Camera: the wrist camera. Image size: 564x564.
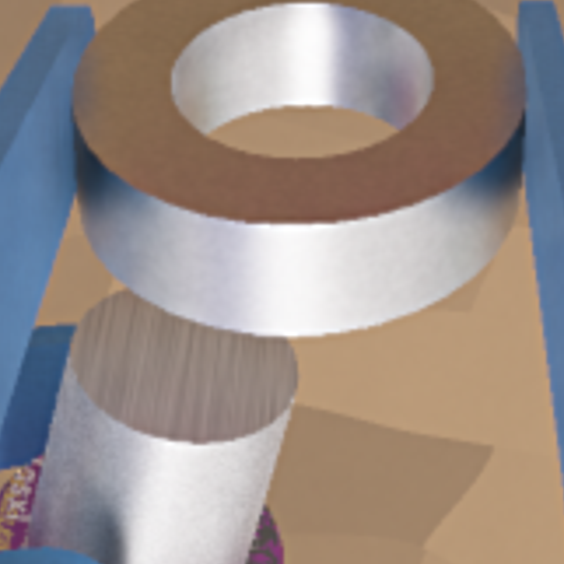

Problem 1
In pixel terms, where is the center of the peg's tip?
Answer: (186, 359)
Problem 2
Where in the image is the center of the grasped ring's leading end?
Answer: (302, 180)
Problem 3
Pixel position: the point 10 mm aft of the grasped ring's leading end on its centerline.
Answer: (303, 90)
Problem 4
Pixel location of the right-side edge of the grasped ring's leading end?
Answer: (520, 197)
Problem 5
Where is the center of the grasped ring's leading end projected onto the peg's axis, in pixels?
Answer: (233, 181)
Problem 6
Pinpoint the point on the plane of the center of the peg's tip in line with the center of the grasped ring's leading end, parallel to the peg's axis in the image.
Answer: (253, 355)
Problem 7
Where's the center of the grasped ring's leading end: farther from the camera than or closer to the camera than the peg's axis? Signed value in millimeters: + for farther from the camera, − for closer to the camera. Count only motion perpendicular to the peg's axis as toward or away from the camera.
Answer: 2.6
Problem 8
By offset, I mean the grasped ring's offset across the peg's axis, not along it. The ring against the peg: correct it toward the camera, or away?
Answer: toward the camera
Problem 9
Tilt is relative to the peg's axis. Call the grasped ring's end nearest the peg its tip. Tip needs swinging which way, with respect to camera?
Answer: Toward the camera.
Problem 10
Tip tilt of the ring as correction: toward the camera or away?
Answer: As correction, the tip should be tilted 5° toward the camera.
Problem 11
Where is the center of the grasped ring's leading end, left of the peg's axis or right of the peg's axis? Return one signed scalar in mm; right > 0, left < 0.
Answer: 5.9
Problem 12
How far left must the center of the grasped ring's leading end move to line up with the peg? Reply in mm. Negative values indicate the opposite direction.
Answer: 5.9
